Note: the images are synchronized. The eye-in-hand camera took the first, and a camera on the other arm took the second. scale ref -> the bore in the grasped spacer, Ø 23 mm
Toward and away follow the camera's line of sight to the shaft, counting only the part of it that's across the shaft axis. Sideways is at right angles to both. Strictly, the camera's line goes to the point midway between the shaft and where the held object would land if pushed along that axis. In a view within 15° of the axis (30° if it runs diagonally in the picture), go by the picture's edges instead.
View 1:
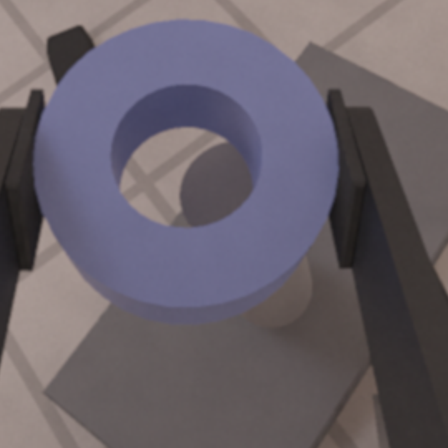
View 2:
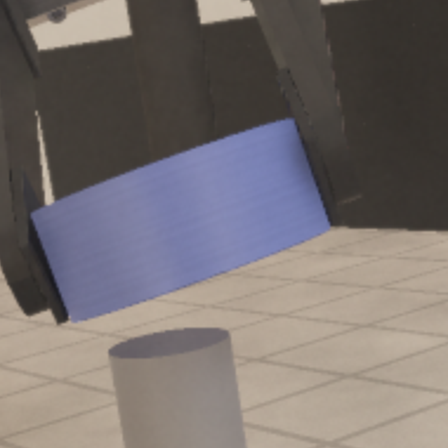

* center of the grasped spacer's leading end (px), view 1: (186, 189)
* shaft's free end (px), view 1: (234, 190)
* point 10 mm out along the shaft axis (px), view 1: (225, 168)
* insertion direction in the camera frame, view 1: [0.17, 0.45, 0.88]
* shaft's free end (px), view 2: (168, 342)
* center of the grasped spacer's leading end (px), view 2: (201, 275)
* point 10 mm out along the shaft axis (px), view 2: (159, 283)
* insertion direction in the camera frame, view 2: [0.14, 0.95, 0.28]
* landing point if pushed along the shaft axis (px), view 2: (209, 332)
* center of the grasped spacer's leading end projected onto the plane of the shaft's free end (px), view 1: (197, 210)

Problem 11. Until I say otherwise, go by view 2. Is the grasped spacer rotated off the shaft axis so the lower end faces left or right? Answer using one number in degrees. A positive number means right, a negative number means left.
+11

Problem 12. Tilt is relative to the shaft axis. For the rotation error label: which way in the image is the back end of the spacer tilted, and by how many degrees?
Left, 11°

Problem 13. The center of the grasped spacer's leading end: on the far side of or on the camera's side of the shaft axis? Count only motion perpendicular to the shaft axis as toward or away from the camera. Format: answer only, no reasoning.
far side

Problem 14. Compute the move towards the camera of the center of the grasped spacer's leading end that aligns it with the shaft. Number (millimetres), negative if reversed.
+3.0

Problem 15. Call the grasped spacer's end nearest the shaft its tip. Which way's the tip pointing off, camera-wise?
Toward the camera.

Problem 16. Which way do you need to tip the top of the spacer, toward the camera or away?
toward
